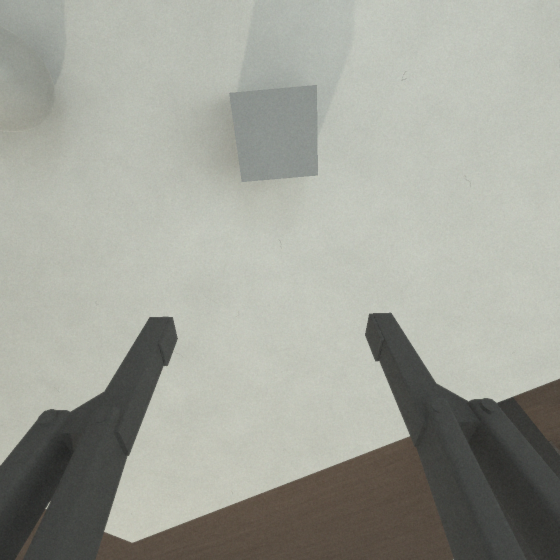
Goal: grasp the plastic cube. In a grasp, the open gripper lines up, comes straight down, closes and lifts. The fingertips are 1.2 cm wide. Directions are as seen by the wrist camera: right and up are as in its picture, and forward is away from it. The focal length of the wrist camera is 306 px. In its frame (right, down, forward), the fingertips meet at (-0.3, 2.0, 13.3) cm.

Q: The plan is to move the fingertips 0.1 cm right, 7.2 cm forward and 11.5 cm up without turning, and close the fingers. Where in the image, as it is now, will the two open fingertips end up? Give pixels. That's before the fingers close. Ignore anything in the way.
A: (214, 137) and (338, 137)

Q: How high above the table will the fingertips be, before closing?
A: 5.2 cm

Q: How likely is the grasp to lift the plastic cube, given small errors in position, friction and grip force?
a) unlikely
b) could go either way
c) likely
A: b

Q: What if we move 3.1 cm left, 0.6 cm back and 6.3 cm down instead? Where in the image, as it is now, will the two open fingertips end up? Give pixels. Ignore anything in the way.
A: (94, 483) and (295, 476)

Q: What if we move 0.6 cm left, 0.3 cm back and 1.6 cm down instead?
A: (158, 366) and (354, 361)

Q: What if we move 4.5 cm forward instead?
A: (202, 315) and (344, 313)

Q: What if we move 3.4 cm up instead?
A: (175, 249) and (366, 246)
